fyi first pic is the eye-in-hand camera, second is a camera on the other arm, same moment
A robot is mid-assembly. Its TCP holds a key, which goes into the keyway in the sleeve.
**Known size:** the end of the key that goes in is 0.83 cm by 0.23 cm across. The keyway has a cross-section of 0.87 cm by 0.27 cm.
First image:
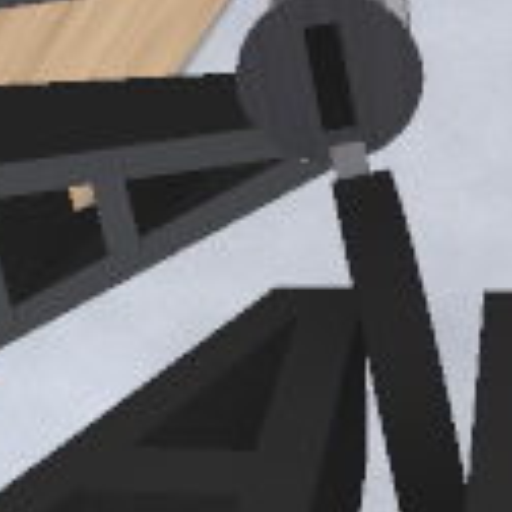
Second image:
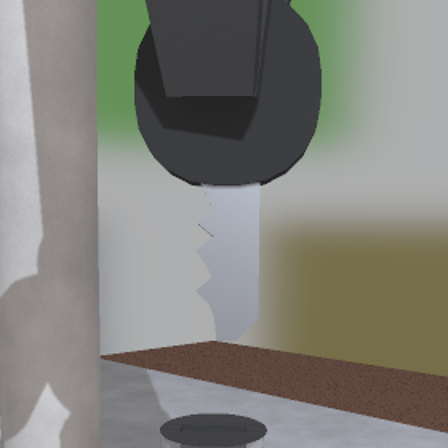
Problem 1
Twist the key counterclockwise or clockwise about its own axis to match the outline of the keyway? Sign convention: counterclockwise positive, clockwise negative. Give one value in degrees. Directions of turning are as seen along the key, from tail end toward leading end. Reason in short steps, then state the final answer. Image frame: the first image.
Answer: Across its leading end, its midline runs from (332, 163) to (364, 156)
Matched to the keyway, that would run from (332, 162) to (364, 156)
So it's rolled about 1° counterclockwise
Answer: -1
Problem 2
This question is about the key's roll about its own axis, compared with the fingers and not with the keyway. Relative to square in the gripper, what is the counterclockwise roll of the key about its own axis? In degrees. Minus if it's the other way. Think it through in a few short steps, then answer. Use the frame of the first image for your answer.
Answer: Across its leading end, its midline runs from (332, 163) to (364, 156)
Square in the fingers, that would run from (332, 160) to (364, 158)
So it's rolled about 9° counterclockwise
Answer: 9
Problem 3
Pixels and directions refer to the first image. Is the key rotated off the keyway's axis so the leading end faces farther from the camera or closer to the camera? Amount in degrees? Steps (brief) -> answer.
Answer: Leading end at (348, 159)
30 mm back along its center line: (404, 384)
If it were straight, that would be at (330, 402)
The difference has a component of 20.7 px closer to the camera
At about 15.95 px/mm, that's 20.7 / 15.95 = 1.3 mm
Its tail end leans asin(1.3 / 30) = 2° that way, so its leading end points farther from the camera
Answer: Farther, 2 deg
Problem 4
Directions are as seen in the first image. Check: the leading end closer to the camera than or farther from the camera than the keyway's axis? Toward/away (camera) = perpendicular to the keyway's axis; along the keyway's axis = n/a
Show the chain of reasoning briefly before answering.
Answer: The first image: leading end at (348, 159), keyway at (330, 77)
The second image: leading end at (226, 340), keyway at (213, 429)
Let g be the gap along the axis, d the offset away from the first image's camera, and s the offset to the right in the first image
s ≈ 1.9 mm
In the first image it looks 5.6 mm out along the axis: 0.39 g + 0.92 d - 0.02 s = 5.6
In the second image it looks 11.6 mm out along the axis: 0.95 g - 0.1 d + 0.3 s = 11.6
Solving: g = 11.7 mm, d = 1.2 mm
Answer: Farther
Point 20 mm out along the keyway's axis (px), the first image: (317, 197)
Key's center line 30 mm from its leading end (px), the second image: (227, 102)
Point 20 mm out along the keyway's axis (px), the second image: (214, 278)
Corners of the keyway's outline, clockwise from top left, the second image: (182, 425), (246, 426), (246, 433), (179, 431)
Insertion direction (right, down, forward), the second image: [-0.01, 0.97, 0.25]
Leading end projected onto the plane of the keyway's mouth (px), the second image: (225, 425)
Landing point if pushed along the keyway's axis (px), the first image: (353, 92)
